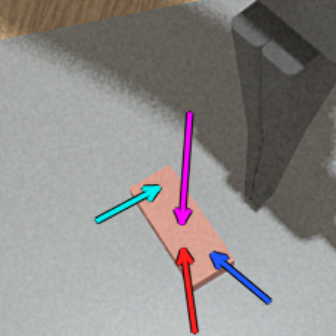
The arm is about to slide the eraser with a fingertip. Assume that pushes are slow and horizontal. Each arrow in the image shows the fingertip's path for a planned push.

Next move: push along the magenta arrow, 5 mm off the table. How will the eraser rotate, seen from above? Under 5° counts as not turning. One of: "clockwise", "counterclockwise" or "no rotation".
counterclockwise
